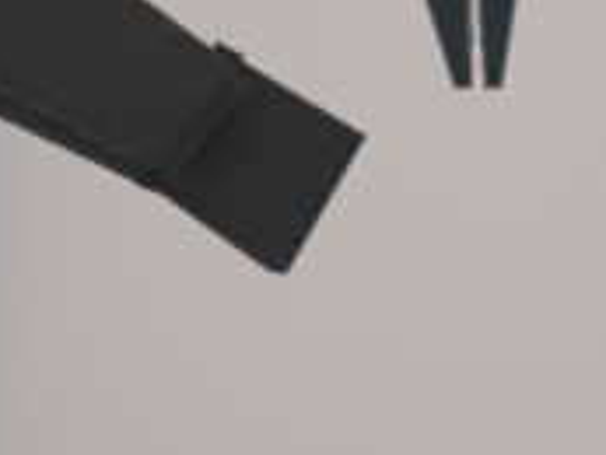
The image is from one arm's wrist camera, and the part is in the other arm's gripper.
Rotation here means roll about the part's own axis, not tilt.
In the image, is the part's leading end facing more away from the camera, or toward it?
Toward
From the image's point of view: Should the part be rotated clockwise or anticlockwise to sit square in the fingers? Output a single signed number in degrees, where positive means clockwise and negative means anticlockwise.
15.0
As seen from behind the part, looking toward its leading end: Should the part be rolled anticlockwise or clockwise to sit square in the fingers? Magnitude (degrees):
Anticlockwise, 15.0°
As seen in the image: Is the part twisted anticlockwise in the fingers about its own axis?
Yes
